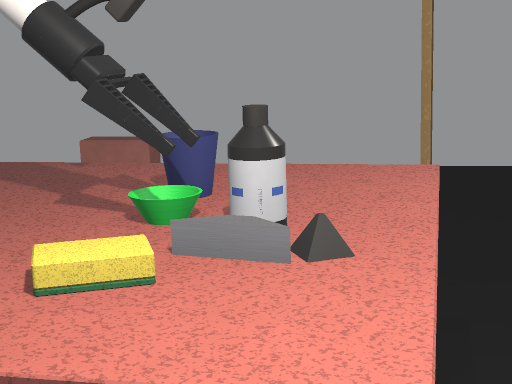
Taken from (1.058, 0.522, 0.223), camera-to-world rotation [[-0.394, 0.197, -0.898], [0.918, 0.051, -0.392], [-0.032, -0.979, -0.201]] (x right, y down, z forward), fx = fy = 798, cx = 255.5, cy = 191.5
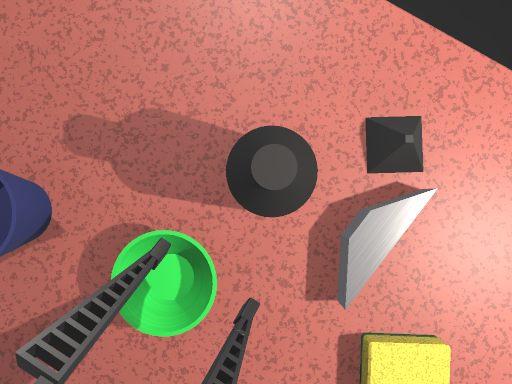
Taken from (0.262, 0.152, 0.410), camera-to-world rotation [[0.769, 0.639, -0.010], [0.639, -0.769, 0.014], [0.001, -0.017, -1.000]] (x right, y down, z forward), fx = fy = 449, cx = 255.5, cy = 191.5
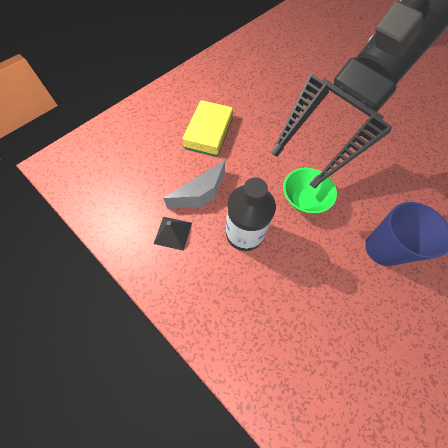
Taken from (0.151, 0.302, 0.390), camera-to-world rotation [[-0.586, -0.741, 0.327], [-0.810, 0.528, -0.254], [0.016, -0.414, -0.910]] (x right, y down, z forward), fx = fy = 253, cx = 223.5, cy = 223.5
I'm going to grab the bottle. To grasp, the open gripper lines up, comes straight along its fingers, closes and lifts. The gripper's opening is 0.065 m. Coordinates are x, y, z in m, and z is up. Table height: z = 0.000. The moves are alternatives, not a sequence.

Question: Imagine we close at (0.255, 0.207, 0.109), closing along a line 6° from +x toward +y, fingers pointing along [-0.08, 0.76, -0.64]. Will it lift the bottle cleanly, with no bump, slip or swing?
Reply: Yes.

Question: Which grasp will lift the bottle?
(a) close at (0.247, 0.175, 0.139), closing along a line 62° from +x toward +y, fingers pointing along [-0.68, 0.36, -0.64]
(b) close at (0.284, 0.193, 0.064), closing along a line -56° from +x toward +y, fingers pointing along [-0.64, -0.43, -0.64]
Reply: (a)

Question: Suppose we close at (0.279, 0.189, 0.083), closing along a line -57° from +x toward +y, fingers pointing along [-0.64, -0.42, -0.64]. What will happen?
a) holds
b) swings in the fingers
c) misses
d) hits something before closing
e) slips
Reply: e

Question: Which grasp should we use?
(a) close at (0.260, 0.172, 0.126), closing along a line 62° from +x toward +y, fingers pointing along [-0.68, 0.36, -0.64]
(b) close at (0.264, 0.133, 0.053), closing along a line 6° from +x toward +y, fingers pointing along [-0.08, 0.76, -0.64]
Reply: (a)

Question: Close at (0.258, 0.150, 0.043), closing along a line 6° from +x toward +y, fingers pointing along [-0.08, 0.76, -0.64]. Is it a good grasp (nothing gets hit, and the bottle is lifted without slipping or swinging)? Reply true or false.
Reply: false

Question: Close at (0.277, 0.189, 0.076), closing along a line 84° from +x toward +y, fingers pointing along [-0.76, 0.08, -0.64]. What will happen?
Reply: A finger hits the bottle on the way in.

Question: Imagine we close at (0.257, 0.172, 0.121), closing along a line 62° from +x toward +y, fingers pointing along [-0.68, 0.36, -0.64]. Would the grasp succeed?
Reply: Yes.

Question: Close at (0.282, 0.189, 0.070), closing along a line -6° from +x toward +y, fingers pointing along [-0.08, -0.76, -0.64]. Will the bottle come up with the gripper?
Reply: No

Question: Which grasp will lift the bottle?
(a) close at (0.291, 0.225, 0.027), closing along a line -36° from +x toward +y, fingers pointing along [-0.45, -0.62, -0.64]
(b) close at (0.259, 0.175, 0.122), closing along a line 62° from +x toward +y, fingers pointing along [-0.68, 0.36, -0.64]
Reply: (b)
